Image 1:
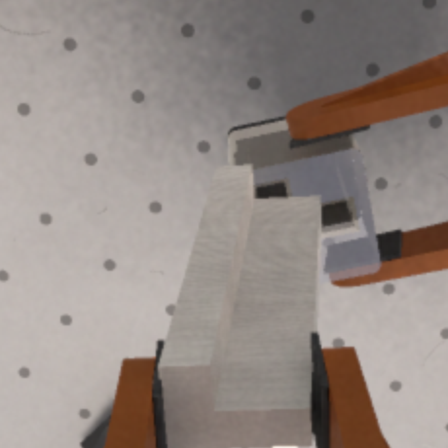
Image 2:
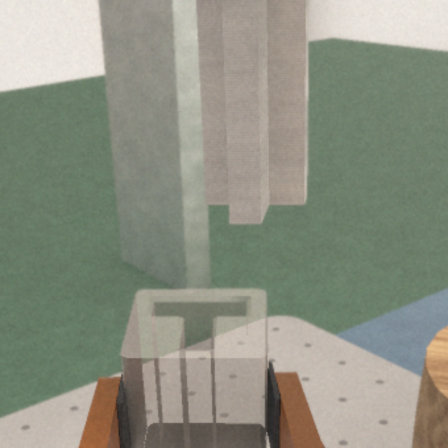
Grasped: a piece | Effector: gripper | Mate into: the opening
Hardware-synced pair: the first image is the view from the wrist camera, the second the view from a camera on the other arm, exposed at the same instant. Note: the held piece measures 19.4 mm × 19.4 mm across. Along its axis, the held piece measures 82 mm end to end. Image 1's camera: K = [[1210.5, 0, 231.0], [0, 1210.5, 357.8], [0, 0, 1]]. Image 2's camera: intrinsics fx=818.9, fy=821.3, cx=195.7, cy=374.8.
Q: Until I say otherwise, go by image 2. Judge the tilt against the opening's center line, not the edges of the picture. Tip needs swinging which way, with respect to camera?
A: Away from the camera.
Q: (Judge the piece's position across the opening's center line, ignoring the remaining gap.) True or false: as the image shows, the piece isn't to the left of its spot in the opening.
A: True
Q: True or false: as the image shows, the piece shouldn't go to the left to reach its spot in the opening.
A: False
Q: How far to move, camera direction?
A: 6.1 mm toward the camera.
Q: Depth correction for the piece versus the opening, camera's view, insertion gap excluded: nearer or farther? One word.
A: nearer
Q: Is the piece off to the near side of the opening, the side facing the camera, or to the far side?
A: far
